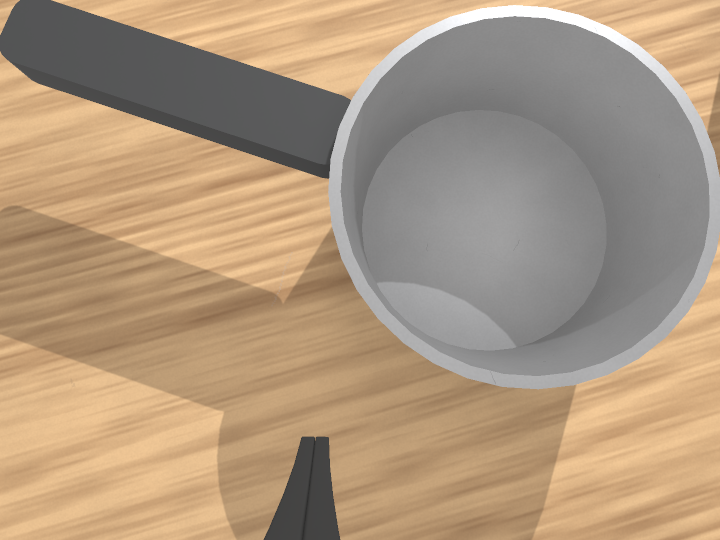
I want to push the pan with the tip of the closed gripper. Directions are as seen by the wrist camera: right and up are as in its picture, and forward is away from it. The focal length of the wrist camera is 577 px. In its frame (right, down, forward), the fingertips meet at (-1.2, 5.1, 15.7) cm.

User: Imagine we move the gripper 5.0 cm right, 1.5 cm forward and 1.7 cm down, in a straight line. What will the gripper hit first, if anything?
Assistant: Nothing

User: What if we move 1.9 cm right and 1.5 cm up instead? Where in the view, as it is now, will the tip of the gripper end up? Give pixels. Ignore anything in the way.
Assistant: (385, 401)

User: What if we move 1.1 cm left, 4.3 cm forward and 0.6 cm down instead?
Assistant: (294, 435)
